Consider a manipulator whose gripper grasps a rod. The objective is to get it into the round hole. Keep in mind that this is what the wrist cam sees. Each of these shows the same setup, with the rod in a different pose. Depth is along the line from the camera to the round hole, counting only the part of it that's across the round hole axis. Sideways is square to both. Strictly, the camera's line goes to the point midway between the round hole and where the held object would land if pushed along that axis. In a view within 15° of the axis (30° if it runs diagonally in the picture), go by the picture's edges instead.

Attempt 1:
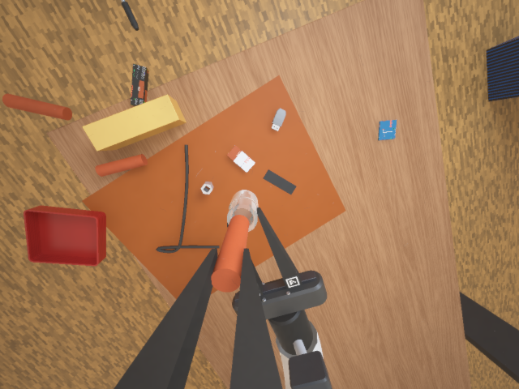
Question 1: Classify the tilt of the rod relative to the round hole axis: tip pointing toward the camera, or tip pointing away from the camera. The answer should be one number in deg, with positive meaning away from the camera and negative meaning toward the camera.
-6

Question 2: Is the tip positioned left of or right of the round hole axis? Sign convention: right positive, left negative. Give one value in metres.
-0.002

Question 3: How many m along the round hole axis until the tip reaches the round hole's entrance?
Hard to tell from this far: probably 0.000 to 0.020 m. A closer look would settle it.

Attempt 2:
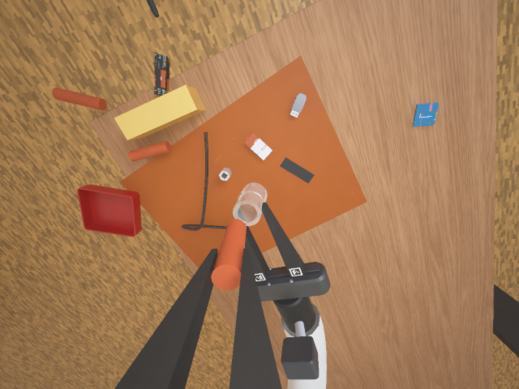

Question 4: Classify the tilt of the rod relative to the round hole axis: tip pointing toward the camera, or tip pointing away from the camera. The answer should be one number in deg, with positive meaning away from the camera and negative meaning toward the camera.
10

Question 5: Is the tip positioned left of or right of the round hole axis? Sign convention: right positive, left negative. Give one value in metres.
-0.004

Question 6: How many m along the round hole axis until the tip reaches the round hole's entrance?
0.029 m

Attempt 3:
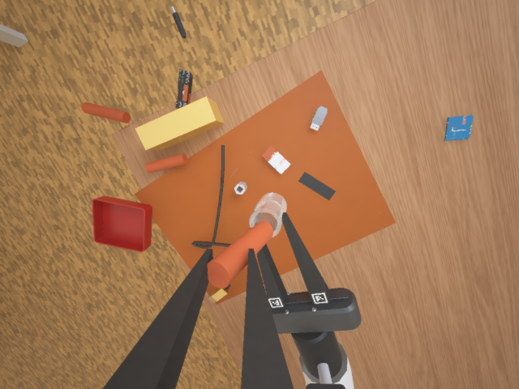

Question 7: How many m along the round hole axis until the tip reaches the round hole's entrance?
0.004 m

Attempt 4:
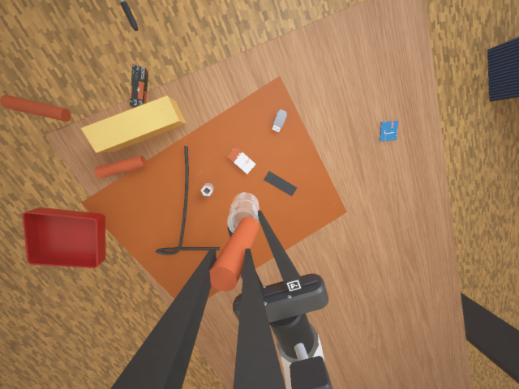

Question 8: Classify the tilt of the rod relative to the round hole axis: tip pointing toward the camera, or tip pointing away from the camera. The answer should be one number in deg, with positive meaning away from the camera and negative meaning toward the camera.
-4

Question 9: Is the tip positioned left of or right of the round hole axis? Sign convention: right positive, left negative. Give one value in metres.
0.007

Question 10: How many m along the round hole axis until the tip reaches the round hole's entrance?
Hard to tell from this far: probably 0.000 to 0.017 m. A closer look would settle it.
